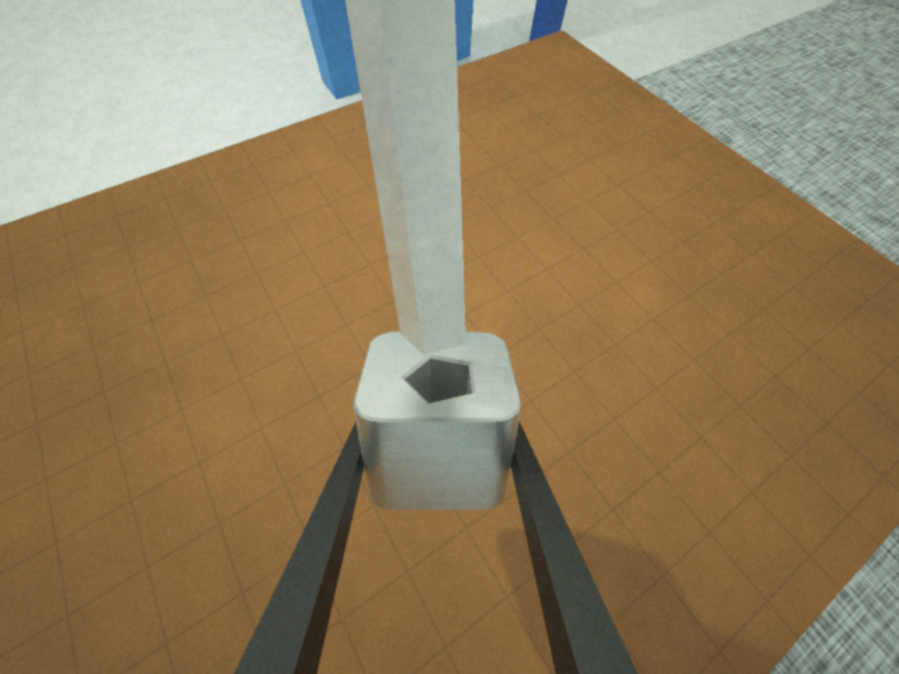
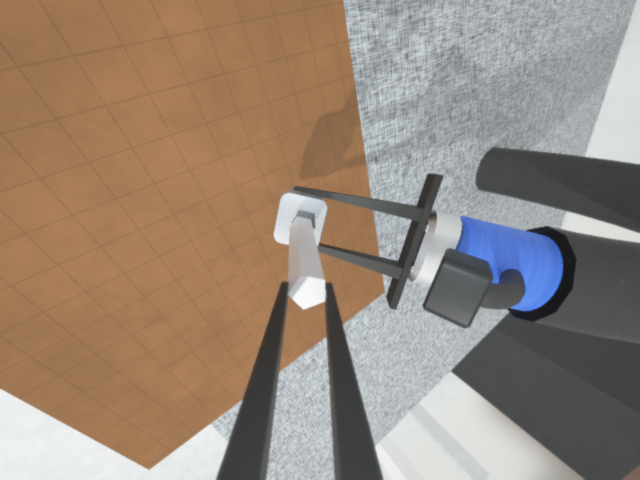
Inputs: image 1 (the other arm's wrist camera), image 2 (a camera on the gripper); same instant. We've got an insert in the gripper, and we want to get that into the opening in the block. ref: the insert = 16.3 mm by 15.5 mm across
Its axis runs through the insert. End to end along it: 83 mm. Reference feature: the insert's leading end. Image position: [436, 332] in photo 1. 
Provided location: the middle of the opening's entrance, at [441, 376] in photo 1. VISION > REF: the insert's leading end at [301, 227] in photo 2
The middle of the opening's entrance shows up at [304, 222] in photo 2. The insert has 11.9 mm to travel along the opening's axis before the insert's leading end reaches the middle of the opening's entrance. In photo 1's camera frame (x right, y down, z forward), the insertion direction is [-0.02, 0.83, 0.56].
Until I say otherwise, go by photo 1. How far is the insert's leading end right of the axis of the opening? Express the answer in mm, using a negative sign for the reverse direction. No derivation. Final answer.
-1.3
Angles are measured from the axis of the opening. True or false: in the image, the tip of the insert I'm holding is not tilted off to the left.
True
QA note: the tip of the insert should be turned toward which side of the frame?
Left
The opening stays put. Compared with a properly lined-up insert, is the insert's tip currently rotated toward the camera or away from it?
The tip is rotated 3° away from the camera.
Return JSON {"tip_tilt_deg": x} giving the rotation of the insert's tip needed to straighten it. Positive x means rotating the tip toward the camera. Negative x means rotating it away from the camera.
{"tip_tilt_deg": 3}
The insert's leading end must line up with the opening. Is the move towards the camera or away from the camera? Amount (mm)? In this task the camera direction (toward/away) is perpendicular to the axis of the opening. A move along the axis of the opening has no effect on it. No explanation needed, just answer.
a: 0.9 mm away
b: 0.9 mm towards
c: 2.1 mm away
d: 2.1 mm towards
d
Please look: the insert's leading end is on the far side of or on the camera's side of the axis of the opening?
Far side
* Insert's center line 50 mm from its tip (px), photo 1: [412, 76]
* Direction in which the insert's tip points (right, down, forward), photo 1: [0.05, 0.80, 0.60]
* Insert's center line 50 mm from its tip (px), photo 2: [304, 257]
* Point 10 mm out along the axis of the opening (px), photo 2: [304, 225]
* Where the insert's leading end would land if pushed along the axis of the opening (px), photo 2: [301, 223]
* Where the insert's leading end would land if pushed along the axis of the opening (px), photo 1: [436, 371]
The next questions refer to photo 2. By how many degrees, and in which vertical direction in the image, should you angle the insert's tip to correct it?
5° down
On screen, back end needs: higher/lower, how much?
Higher, 5°
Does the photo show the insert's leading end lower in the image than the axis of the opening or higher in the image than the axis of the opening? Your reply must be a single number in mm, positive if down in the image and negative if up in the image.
0.7
